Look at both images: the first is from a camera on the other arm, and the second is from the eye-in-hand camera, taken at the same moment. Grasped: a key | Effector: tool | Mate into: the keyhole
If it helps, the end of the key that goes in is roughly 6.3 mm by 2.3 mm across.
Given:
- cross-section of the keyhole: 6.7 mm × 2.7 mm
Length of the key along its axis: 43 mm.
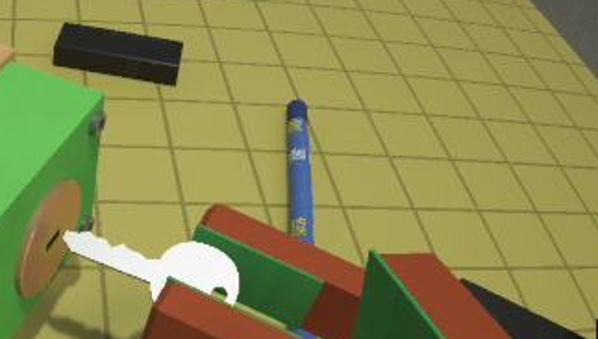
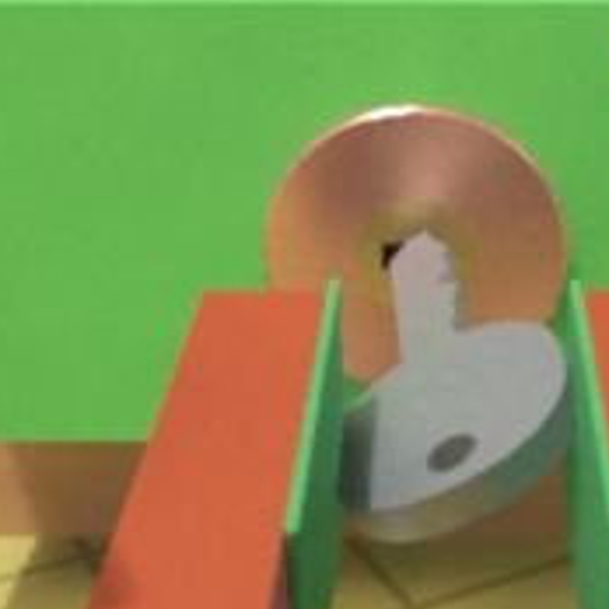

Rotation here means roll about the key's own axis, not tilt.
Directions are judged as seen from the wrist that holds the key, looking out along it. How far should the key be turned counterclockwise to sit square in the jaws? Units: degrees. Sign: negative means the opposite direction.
-27
